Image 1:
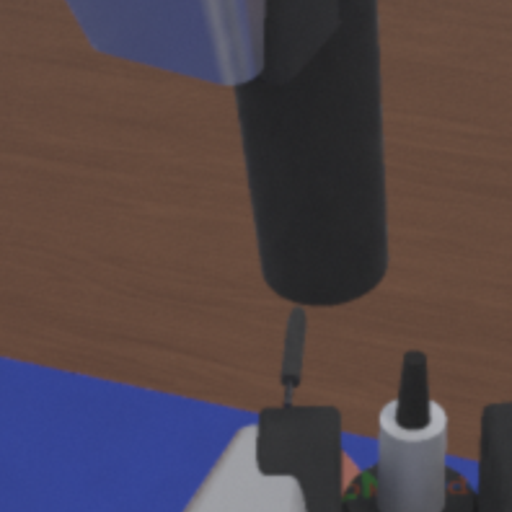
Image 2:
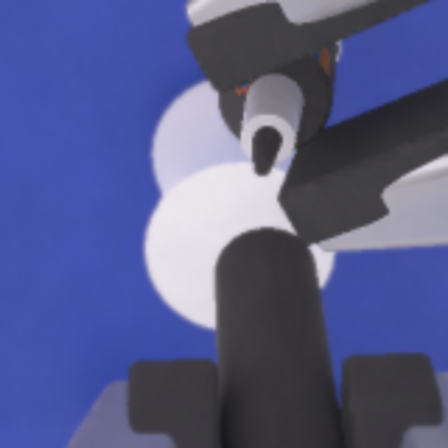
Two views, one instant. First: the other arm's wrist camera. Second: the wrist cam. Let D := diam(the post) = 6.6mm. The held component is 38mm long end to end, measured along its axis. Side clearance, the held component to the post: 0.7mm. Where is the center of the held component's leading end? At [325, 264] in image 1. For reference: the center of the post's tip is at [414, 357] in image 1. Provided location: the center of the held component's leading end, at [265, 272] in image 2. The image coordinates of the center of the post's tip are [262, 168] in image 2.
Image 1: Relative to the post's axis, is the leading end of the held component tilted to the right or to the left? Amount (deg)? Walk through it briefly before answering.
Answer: Leading end at [325, 264]
10 mm back along its center line: [315, 166]
If it were straight, that would be at [321, 157]
The difference has a component of 5.5 px to the left
At about 12.9 px/mm, that's 5.5 / 12.9 = 0.4 mm
Its tail end leans asin(0.4 / 10) = 2° that way, so its leading end points to the right
Answer: right, 2°

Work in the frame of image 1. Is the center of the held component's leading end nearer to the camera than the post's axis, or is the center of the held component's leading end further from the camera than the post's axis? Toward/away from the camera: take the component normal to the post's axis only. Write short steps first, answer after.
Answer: Image 1: leading end at [325, 264], post at [414, 357]
Image 2: leading end at [265, 272], post at [262, 168]
Let g be the gap along the axis, d the offset away from image 1's camera, and s the offset to the right in image 1
s ≈ -7.6 mm
In image 1 it looks 7.5 mm out along the axis: 0.78 g + 0.63 d + 0.03 s = 7.5
In image 2 it looks 2.3 mm across the axis (right is positive): -0.8 d - 0.6 s = 2.3
Solving: g = 7.6 mm, d = 2.8 mm
Answer: further

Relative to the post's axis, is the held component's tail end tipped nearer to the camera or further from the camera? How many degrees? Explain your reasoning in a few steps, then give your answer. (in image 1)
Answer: Leading end at [325, 264]
10 mm back along its center line: [315, 166]
If it were straight, that would be at [321, 157]
The difference has a component of 8.1 px nearer to the camera
At about 6.82 px/mm, that's 8.1 / 6.82 = 1.2 mm
Its tail end leans asin(1.2 / 10) = 7° that way, so its leading end points further from the camera
Answer: nearer, 7°
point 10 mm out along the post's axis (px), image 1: [417, 260]
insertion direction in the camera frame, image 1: [0.01, 0.69, 0.72]
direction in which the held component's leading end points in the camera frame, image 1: [0.05, 0.60, 0.80]
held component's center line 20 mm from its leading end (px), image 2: [275, 376]
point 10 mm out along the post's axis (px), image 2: [253, 211]
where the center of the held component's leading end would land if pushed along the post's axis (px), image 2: [271, 237]
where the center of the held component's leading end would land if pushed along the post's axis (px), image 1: [327, 337]
